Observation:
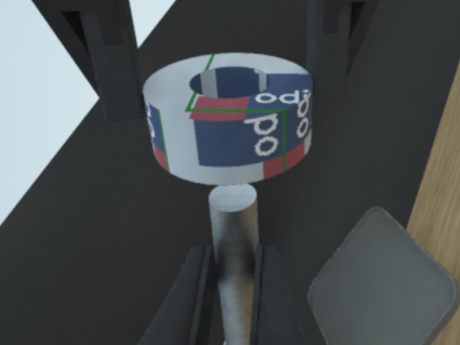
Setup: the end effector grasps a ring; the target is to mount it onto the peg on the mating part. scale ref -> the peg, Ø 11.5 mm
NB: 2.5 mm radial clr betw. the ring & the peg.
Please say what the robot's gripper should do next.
It's lined up and straight, so slide it straight on.
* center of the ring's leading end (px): [234, 138]
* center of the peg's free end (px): [232, 195]
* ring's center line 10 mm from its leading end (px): [232, 98]
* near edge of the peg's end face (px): [233, 211]
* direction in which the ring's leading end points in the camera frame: [-0.04, 0.88, 0.48]
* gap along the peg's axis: 17 mm
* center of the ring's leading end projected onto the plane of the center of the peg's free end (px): [239, 199]
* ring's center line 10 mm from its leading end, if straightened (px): [232, 98]
